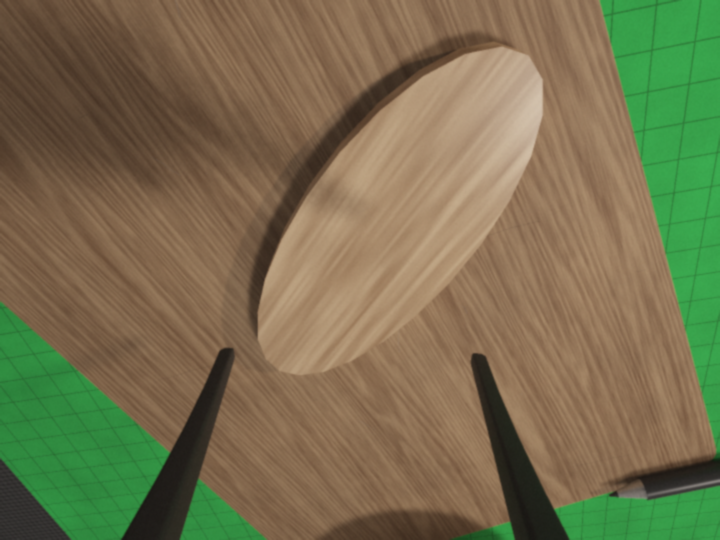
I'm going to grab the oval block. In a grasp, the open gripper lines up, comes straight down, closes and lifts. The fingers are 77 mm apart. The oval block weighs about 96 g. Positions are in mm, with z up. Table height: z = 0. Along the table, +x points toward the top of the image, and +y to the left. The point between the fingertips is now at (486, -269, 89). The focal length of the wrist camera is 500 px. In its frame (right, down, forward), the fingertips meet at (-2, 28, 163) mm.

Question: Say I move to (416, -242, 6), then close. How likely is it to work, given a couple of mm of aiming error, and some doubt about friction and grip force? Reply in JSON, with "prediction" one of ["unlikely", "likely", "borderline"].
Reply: {"prediction": "unlikely"}
